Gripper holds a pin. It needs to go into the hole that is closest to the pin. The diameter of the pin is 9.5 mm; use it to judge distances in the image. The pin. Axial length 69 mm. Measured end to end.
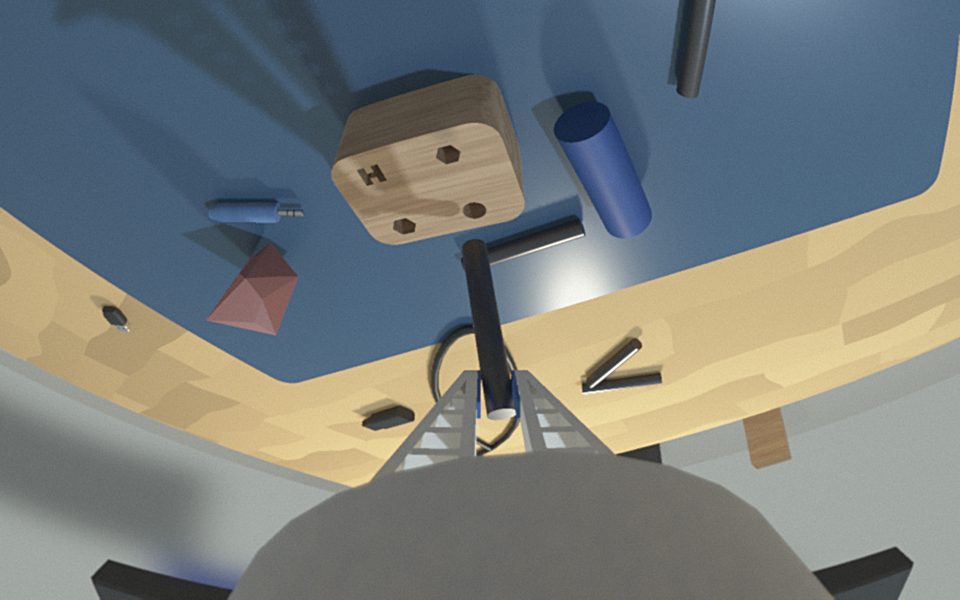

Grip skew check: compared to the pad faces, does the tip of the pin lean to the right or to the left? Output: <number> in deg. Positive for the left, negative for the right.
8
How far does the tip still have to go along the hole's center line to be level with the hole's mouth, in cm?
1.93 cm
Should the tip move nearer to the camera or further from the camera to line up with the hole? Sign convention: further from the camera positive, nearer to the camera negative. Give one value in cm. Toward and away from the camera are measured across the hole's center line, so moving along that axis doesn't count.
-0.01
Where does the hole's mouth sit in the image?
[474, 210]
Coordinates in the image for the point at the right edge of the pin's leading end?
[486, 245]
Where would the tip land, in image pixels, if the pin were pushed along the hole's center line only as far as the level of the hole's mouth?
[474, 210]
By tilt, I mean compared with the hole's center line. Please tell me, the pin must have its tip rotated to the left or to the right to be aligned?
To the right.
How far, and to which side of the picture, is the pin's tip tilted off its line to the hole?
8° to the left
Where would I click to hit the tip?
[473, 246]
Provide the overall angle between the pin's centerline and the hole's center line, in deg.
8°
